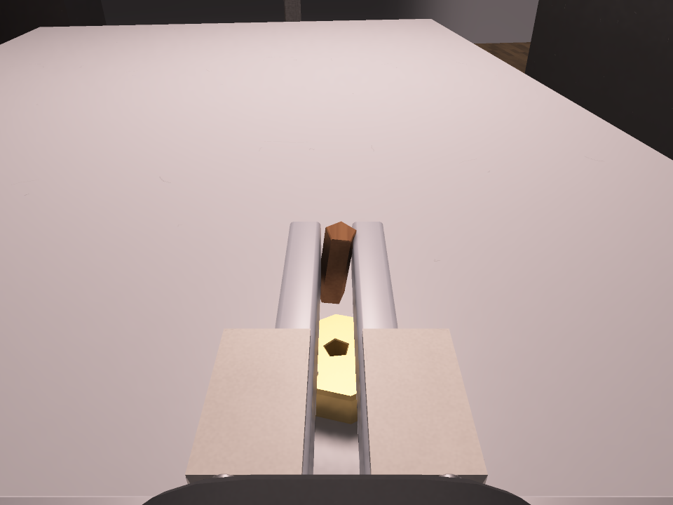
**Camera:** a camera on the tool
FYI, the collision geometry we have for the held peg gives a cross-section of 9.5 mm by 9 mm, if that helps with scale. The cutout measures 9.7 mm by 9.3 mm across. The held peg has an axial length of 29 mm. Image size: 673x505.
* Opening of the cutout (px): (336, 347)
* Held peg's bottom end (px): (330, 294)
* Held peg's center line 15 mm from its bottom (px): (335, 264)
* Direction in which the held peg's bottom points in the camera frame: [-0.12, 0.71, 0.70]
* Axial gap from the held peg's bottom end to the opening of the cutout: 38 mm
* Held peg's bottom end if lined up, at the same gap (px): (336, 270)
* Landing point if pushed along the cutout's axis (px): (331, 374)

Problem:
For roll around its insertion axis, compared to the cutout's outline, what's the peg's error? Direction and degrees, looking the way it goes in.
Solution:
Clockwise 7°

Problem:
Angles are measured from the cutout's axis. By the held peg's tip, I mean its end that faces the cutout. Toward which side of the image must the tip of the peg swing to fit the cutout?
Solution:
Right

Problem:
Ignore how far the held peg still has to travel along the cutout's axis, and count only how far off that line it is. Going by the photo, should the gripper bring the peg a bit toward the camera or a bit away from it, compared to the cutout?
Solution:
A bit away from the camera, 15 mm.

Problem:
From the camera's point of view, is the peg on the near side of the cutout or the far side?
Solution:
The near side.

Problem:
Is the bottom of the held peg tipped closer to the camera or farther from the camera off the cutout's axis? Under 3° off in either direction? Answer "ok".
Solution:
Farther

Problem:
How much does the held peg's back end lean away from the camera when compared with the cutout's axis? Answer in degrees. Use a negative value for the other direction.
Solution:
-12
